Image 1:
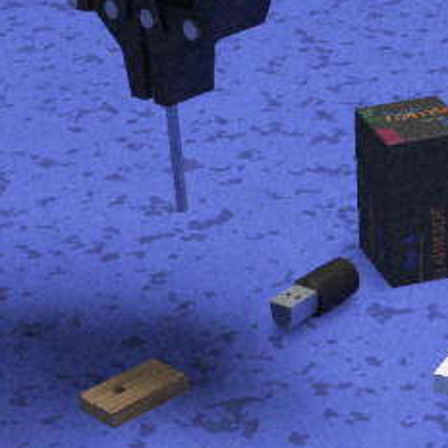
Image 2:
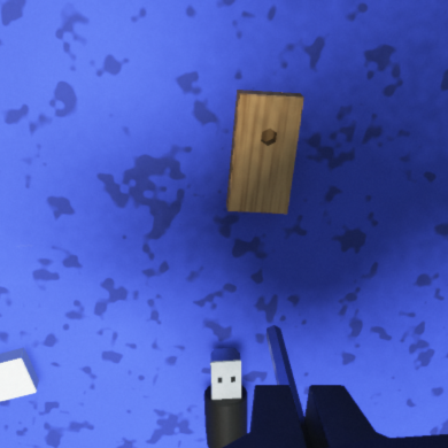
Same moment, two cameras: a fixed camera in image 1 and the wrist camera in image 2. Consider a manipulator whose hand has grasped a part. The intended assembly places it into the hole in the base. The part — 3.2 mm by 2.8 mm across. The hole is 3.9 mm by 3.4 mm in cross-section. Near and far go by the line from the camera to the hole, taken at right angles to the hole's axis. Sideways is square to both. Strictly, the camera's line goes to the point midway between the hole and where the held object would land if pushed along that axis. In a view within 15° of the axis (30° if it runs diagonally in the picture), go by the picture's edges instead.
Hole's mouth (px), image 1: (118, 390)
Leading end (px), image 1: (182, 210)
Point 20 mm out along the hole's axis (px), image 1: (110, 324)
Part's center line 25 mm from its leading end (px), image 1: (172, 121)
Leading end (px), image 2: (273, 331)
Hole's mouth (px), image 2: (268, 137)
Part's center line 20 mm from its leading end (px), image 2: (285, 382)
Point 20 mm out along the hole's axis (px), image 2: (281, 160)
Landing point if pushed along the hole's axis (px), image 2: (250, 250)
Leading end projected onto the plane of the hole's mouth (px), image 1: (197, 353)
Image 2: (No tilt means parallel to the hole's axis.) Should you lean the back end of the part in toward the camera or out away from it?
away
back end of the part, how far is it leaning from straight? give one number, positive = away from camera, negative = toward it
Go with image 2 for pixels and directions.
-2°
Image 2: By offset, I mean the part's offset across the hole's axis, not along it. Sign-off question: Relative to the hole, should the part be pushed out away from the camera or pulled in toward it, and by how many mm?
In toward the camera, 23.3 mm
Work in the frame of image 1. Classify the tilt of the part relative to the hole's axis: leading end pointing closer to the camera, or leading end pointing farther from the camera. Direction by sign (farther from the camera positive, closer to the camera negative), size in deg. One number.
2
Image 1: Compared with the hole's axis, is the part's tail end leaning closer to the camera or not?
Yes
